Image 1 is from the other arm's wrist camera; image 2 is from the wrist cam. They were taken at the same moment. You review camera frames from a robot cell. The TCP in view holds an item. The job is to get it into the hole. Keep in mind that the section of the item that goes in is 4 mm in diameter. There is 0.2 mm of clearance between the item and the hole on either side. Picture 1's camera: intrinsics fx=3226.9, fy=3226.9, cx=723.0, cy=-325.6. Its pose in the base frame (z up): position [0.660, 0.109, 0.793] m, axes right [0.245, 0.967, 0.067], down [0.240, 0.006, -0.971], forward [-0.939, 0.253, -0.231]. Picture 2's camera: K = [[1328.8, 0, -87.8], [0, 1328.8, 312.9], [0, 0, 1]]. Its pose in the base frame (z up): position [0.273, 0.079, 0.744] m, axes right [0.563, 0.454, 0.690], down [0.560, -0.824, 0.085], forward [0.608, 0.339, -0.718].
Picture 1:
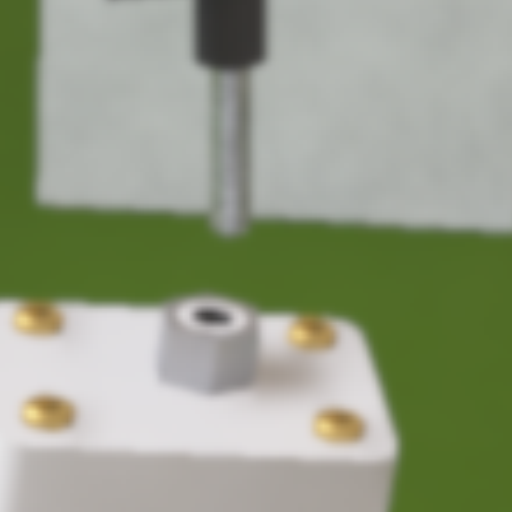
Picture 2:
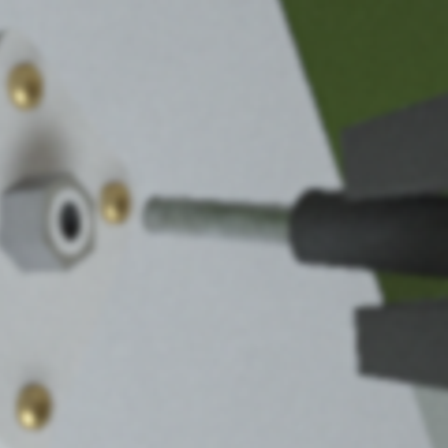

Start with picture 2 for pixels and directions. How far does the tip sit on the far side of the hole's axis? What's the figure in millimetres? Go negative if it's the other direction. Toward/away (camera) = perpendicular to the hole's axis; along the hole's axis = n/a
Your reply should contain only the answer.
0.5

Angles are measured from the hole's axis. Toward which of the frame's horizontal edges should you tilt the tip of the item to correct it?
Toward the bottom edge

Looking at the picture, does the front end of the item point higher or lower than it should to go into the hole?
higher

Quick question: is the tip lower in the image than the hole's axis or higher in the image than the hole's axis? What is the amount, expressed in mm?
Higher, 0.3 mm

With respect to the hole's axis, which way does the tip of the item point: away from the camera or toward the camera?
Away
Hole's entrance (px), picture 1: (212, 317)
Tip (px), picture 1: (230, 229)
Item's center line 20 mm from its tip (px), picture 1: (230, 38)
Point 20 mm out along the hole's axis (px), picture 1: (240, 128)
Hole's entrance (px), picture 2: (69, 221)
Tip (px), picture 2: (149, 214)
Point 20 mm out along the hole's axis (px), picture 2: (240, 211)
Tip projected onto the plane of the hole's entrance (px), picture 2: (72, 219)
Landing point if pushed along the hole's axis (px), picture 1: (217, 318)
